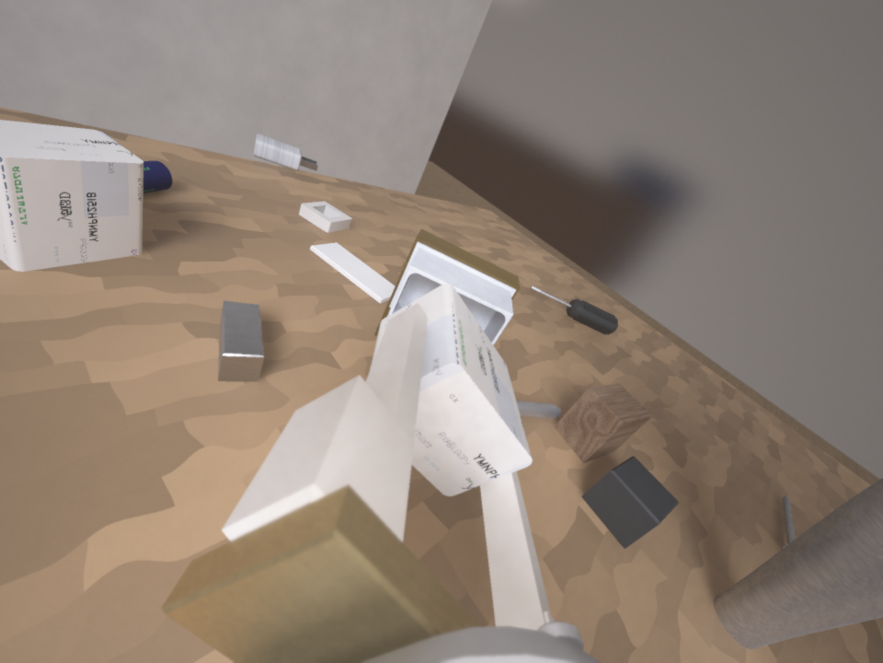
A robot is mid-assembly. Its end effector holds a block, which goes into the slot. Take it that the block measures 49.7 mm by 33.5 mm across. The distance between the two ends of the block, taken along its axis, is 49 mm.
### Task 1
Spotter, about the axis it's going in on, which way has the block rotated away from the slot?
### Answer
Clockwise
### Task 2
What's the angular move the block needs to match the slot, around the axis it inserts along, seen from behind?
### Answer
33 degrees counterclockwise
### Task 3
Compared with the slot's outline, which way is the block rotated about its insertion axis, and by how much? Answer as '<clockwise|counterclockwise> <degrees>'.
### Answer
clockwise 33
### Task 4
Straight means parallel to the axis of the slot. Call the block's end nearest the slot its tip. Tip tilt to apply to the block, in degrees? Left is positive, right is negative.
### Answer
-8°
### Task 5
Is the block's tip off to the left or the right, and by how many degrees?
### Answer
The left, 8°
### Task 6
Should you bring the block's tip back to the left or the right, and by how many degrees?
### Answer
The right, 8°
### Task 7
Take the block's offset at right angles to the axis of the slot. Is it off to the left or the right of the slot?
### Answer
right
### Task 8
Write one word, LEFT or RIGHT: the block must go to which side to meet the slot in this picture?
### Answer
LEFT
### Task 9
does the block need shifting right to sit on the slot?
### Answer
no
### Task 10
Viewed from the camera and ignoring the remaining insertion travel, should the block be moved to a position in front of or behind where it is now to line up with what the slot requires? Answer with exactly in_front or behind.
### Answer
behind
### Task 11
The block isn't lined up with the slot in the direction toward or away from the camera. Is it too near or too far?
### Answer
Too near
